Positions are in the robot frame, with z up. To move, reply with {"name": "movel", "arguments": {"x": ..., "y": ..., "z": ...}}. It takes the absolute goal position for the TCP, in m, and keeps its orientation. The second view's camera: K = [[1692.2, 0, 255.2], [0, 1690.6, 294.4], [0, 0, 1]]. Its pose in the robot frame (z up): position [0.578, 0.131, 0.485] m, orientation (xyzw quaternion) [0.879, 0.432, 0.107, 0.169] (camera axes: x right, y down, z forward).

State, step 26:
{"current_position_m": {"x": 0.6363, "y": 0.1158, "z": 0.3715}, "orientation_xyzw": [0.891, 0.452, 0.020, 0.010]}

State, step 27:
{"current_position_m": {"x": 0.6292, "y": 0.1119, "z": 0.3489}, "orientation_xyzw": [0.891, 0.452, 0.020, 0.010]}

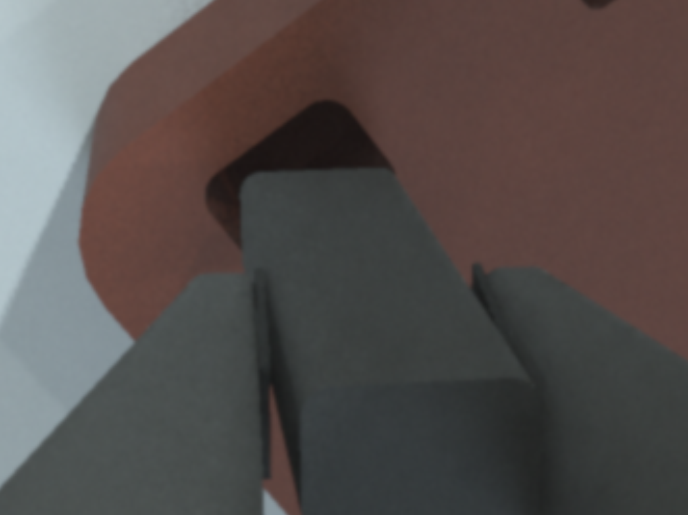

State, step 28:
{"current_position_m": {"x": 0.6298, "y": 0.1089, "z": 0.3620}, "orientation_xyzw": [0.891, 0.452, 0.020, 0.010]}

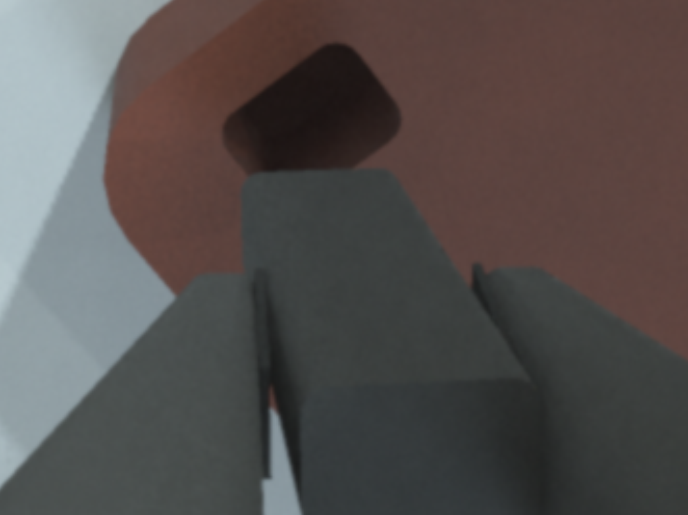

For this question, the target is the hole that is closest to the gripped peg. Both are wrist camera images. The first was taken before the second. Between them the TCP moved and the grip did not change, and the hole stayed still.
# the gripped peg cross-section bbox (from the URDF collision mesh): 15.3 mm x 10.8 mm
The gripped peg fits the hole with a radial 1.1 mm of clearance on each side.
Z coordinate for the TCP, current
0.3620 m

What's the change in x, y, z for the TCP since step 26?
{"x": -0.0065, "y": -0.0069, "z": -0.0095}

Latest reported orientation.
[0.891, 0.452, 0.020, 0.010]
